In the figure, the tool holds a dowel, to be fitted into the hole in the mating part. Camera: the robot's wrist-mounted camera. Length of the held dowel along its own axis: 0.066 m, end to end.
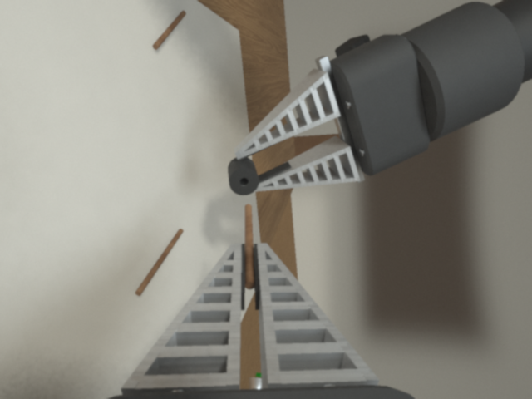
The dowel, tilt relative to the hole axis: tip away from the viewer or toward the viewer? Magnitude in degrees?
1° away

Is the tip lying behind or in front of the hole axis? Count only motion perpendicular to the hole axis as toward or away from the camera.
behind

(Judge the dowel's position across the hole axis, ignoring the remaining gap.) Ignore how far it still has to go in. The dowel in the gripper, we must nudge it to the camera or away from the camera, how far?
To the camera, 4.8 mm.

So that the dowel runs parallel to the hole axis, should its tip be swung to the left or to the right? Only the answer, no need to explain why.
left

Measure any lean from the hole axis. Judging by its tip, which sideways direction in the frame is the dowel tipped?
Right
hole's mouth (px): (244, 181)
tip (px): (248, 207)
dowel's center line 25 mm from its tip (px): (248, 230)
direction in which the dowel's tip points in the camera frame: [-0.06, -0.46, 0.89]
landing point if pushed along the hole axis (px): (244, 188)
